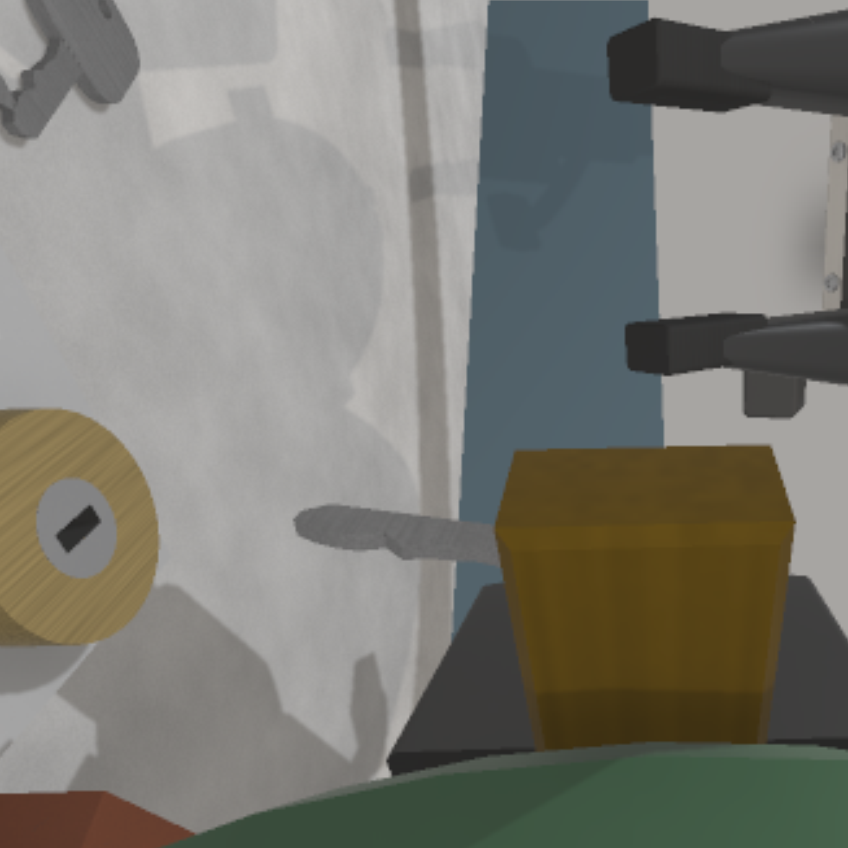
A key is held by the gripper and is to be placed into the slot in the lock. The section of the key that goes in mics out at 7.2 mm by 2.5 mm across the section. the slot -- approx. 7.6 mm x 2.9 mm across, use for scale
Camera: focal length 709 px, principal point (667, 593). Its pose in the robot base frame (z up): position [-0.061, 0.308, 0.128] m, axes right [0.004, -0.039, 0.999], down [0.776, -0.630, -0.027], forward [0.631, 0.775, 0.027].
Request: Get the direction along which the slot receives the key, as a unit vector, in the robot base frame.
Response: [0.00, 0.00, -1.00]
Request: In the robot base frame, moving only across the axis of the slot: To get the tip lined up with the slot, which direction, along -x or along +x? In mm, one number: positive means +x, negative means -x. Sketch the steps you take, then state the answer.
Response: Move toward the bottom of the picture ≈ 0.0 mm, along [0.84, -0.54, 0.00]
Move to the far side ≈ 0.0 mm, along [0.54, 0.84, 0.00]
x: 0.0 × 0.84 + 0.0 × 0.54 = 0.0 mm
Answer: 0.0
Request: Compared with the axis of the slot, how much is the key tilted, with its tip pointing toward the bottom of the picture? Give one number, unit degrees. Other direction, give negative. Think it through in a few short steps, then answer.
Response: Tip at (298, 523)
20 mm back along its center line: (449, 542)
If it were straight, that would be at (450, 519)
The difference has a component of 23.0 px toward the bottom of the picture
At about 7.49 px/mm, that's 23.0 / 7.49 = 3.1 mm
Its rear end leans asin(3.1 / 20) = 9° that way, so its tip points toward the top of the picture
Answer: -9
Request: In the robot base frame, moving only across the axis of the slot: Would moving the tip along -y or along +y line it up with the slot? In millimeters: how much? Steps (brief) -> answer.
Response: Move toward the bottom of the picture ≈ 0.0 mm, along [0.84, -0.54, 0.00]
Move to the far side ≈ 0.0 mm, along [0.54, 0.84, 0.00]
y: 0.0 × -0.54 + 0.0 × 0.84 = 0.0 mm
Answer: 0.0 mm
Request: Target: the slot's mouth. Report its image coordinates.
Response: (78, 528)
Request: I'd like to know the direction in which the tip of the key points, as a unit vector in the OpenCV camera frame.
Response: [-0.99, -0.13, -0.04]
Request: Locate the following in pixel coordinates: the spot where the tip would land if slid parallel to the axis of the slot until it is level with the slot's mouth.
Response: (78, 528)
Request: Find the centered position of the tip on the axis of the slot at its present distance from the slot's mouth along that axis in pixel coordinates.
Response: (298, 523)
